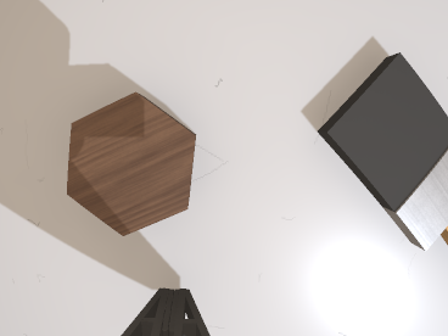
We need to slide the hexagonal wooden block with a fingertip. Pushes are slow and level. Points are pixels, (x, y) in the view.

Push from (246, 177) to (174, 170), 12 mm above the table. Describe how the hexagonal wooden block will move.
It slides along with almost no turn.
